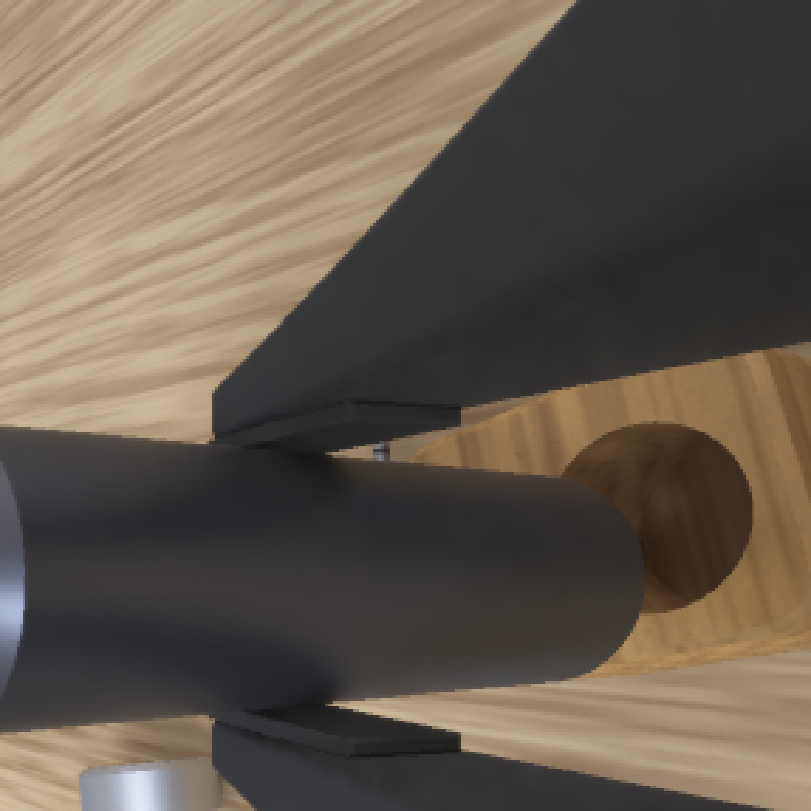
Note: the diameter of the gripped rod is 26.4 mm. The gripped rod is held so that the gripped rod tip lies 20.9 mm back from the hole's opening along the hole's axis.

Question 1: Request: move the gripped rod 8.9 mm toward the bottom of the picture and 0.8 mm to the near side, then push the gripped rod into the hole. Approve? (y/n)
No. That move goes the wrong way. Shift the gripped rod 8.9 mm toward the top of the picture and 0.8 mm to the near side. Then push it straight in.
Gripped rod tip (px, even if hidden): (544, 579)
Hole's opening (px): (642, 518)
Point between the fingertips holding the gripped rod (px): (253, 579)
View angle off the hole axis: 26°
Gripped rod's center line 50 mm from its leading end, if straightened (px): (264, 570)
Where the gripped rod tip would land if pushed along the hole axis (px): (629, 582)
